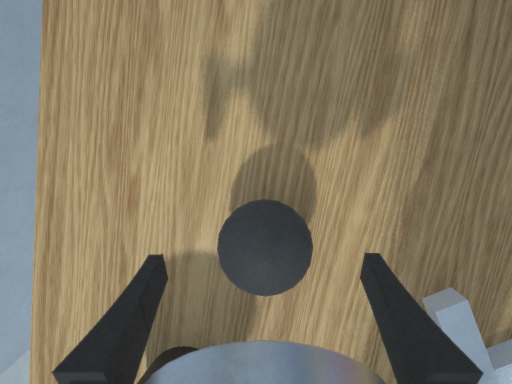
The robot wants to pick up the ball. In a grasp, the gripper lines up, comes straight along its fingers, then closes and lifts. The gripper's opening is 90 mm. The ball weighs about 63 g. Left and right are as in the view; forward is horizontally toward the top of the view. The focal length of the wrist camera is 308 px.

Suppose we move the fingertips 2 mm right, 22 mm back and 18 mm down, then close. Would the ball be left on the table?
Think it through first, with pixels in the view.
Open fingertips: (181, 291) and (352, 291)
Their height above the table: 60 mm
Way in: clear.
Between the pads: nothing. They close 4 mm short of it.
Answer: Yes.

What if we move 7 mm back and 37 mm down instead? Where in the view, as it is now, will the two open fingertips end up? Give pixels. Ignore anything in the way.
(185, 252) and (341, 251)

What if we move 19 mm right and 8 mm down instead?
(210, 260) and (397, 259)

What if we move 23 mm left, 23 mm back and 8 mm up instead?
(112, 322) and (313, 322)

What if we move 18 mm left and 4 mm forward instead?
(127, 258) and (323, 257)
